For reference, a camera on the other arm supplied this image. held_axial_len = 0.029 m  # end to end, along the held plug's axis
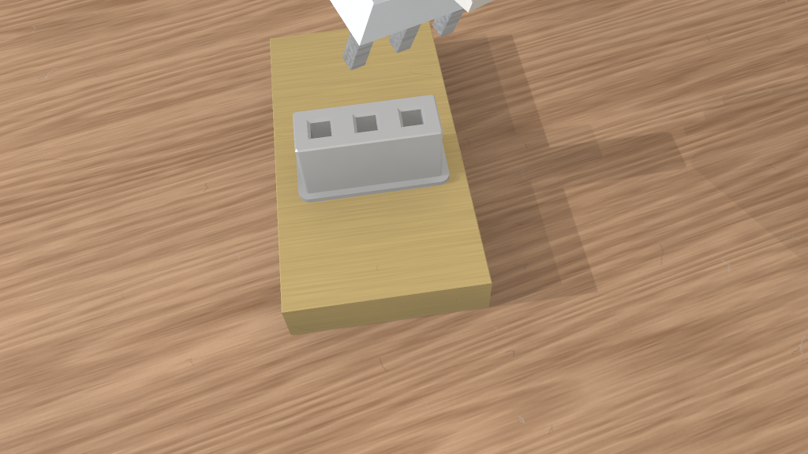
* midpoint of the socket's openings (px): (366, 121)
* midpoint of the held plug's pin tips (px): (399, 44)
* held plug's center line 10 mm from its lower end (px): (411, 15)
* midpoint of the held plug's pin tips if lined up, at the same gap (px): (355, 36)
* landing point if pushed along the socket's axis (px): (404, 130)
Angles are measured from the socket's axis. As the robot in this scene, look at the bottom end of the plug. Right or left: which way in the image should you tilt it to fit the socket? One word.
right
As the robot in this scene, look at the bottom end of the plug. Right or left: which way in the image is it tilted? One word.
left
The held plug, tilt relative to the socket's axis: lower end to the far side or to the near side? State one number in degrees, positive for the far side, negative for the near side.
13
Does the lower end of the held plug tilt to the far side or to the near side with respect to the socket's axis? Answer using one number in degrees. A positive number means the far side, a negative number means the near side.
13
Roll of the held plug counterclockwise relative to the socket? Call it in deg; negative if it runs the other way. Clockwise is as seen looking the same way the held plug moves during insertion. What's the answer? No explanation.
26
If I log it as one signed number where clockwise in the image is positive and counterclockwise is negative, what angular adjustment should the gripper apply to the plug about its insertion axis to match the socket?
26°
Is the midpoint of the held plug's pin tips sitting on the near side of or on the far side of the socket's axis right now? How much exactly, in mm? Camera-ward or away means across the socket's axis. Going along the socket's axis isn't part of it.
near side, 4.0 mm
